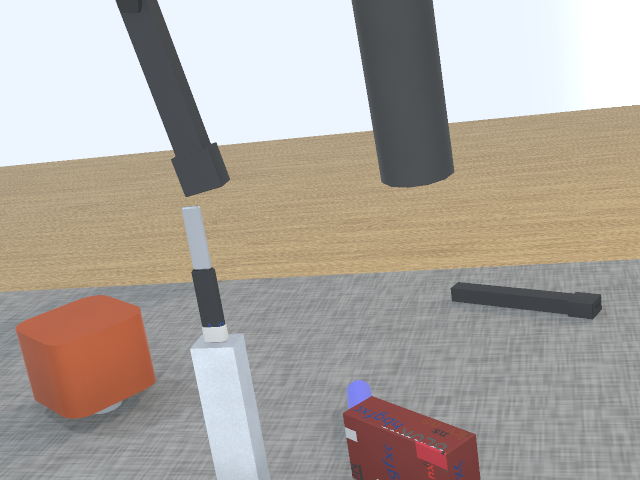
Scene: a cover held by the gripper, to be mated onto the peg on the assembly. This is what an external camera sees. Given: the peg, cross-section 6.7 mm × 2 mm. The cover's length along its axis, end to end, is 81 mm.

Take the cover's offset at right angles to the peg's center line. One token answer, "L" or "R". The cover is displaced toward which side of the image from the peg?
R

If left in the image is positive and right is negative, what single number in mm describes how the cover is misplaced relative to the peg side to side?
-6.8 mm

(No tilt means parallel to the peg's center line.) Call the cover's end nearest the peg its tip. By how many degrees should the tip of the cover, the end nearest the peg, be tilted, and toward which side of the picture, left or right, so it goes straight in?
10° to the left

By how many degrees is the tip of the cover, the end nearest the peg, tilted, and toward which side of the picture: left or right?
10° to the right

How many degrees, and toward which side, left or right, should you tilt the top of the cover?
10 degrees, right

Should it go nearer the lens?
No

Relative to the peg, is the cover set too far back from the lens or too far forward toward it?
Too far forward toward the lens, 16.6 mm.

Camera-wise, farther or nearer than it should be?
Nearer

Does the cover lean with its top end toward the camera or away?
away

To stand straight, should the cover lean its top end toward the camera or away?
toward

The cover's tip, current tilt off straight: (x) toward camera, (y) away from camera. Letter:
x
